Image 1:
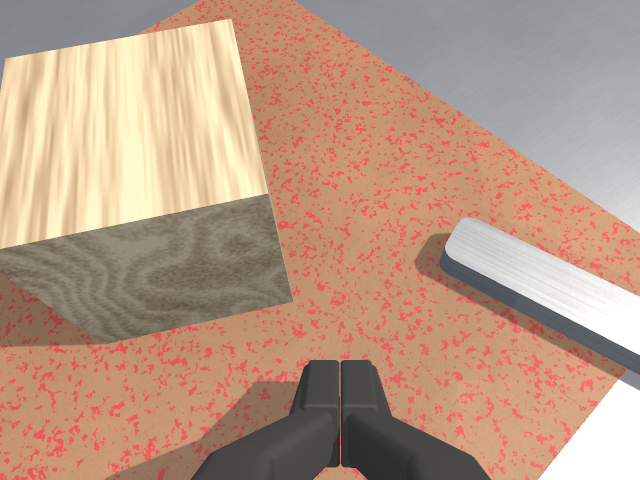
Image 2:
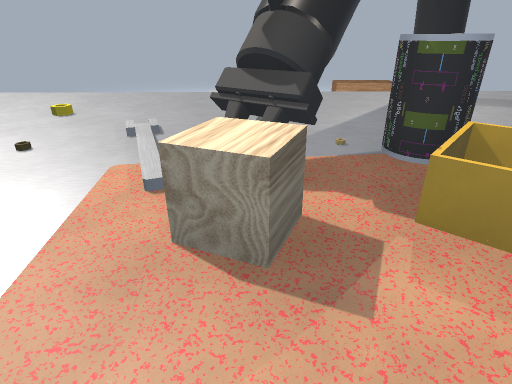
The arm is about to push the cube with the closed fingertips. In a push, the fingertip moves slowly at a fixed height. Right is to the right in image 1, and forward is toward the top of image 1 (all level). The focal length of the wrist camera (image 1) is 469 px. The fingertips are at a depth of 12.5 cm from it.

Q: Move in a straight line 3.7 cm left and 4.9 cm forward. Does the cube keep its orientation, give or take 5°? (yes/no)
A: no

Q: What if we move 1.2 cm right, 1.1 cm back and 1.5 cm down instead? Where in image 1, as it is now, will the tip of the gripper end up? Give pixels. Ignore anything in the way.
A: (382, 436)
